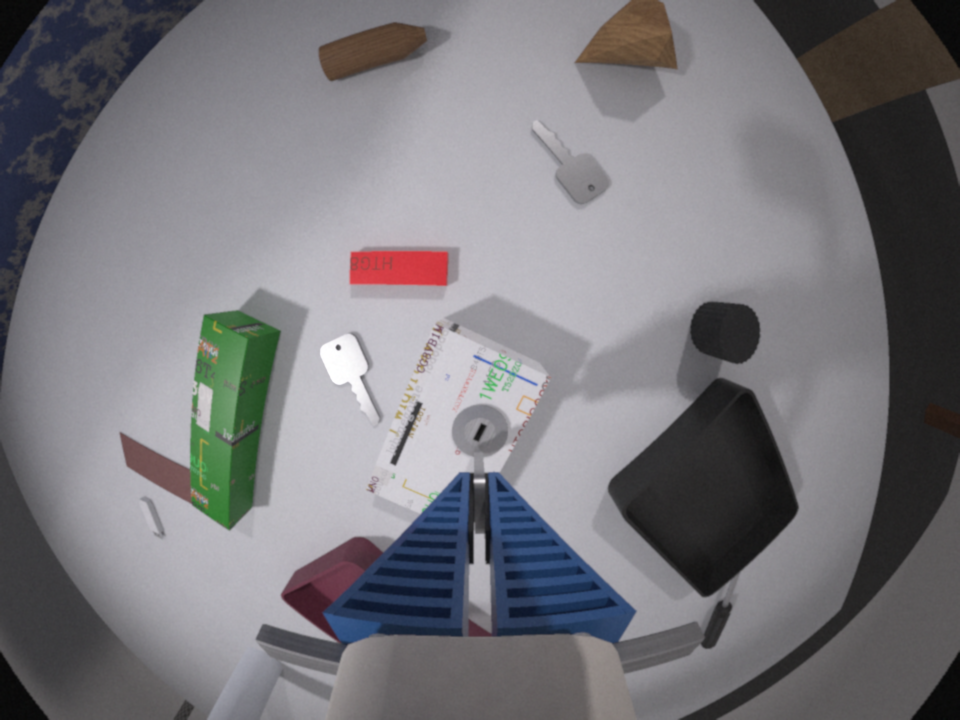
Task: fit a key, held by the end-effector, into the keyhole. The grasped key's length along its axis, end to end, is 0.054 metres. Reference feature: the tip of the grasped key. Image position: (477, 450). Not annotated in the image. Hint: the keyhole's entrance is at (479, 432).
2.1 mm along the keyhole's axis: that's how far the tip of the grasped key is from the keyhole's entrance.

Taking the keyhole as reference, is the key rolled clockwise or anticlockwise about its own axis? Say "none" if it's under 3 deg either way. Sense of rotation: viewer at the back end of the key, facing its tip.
Anticlockwise

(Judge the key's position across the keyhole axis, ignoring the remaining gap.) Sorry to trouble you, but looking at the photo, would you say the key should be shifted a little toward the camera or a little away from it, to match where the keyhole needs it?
toward

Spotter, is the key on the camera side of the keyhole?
No

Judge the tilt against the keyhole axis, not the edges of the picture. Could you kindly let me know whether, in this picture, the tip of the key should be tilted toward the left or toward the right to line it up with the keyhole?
The tip should be tilted toward the right.

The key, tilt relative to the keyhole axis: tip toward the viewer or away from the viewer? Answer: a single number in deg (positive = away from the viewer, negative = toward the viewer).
5

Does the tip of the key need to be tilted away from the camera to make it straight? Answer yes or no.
no

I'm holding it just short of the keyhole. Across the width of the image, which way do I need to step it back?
To the right.
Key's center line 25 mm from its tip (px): (478, 472)
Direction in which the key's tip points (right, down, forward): [-0.02, -0.10, 0.99]
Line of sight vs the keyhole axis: 23 deg
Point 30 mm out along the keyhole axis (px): (479, 463)
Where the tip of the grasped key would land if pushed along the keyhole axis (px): (477, 448)
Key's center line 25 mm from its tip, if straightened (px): (476, 477)
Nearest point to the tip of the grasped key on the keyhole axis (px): (479, 434)
